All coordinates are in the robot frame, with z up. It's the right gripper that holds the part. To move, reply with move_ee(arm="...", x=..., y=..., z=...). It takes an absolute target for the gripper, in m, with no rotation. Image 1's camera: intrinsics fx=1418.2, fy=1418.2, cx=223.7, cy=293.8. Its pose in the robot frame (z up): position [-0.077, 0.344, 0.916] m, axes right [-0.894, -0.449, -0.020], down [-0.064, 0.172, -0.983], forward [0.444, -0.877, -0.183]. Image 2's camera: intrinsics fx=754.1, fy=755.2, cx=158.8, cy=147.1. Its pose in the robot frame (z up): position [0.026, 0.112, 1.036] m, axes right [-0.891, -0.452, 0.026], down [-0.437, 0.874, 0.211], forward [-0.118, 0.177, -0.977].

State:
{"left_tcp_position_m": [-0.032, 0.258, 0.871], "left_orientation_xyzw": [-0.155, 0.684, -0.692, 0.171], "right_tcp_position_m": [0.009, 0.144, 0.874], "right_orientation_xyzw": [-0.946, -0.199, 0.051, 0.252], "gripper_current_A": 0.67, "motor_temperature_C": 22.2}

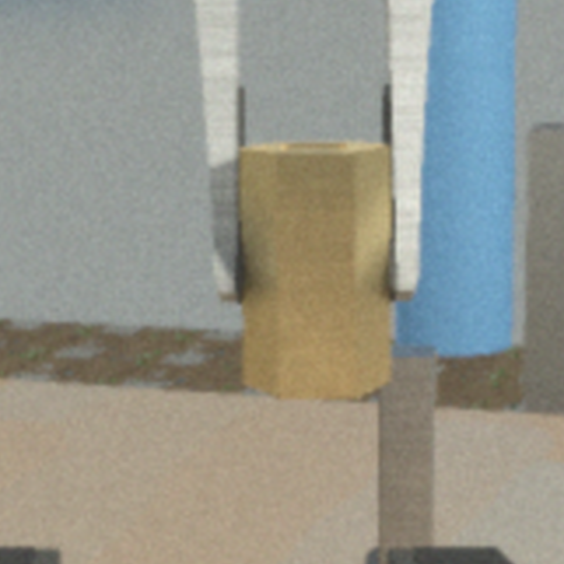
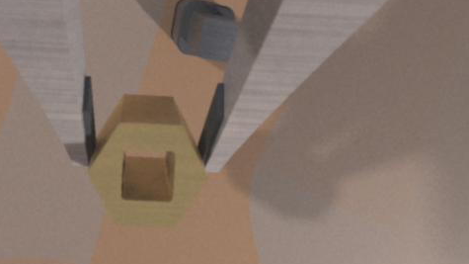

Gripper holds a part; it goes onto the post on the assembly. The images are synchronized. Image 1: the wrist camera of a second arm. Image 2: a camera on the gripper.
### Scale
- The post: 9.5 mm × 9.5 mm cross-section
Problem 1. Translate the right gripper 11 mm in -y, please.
move_ee(arm="right", x=0.009, y=0.133, z=0.874)
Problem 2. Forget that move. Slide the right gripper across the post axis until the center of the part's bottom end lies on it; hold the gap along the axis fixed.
move_ee(arm="right", x=0.004, y=0.116, z=0.874)
